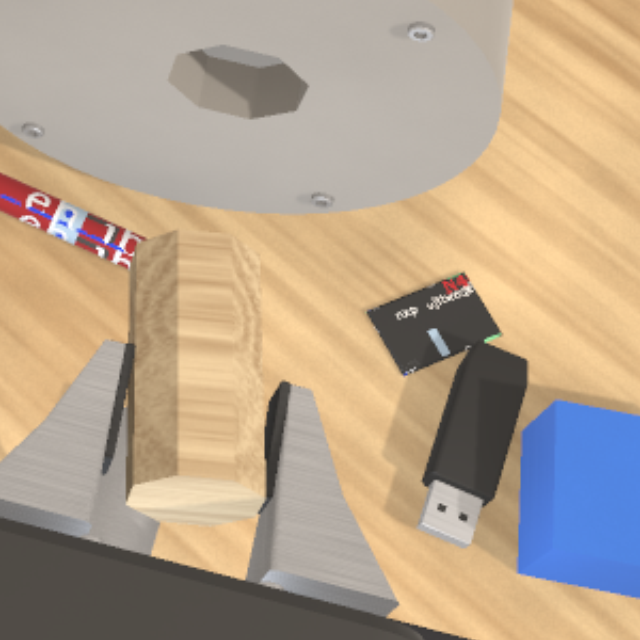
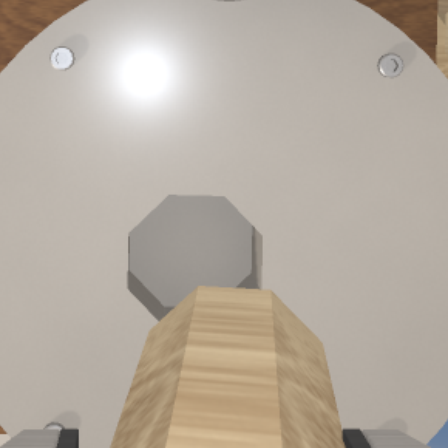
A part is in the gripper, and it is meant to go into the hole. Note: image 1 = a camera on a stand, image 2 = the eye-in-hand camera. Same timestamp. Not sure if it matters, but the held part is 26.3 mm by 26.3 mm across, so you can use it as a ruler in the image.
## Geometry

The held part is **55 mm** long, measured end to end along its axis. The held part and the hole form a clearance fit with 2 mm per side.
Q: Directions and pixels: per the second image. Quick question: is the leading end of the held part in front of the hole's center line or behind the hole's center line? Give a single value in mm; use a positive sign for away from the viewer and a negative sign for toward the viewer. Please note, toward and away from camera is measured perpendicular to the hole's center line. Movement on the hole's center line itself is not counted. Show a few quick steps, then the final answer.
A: The second image: tip at (233, 371), hole at (195, 262)
The first image: tip at (193, 260), hole at (237, 83)
Let g be the gap along the axis, d the offset away from the second image's camera, and s the offset to the right in the second image
s ≈ 1.4 mm
In the second image it looks 16.9 mm out along the axis: 0.28 g + 0.96 d - 0.02 s = 16.9
In the first image it looks 39.4 mm out along the axis: 0.86 g - 0.49 d + 0.09 s = 39.4
Solving: g = 47.8 mm, d = 3.7 mm
Answer: 3.7
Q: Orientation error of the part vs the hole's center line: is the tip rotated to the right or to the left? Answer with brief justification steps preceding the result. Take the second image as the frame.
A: Tip at (233, 371)
10 mm back along its center line: (231, 408)
If it were straight, that would be at (243, 403)
The difference has a component of 12.6 px to the left
At about 7.23 px/mm, that's 12.6 / 7.23 = 1.7 mm
Its tail end leans asin(1.7 / 10) = 10° that way, so its tip points to the right
Answer: right
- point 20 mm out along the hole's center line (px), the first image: (222, 158)
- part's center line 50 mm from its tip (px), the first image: (194, 479)
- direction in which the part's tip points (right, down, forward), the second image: [0.16, -0.08, 0.98]
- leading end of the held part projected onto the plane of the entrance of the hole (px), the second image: (205, 276)
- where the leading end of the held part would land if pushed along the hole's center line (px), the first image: (229, 74)
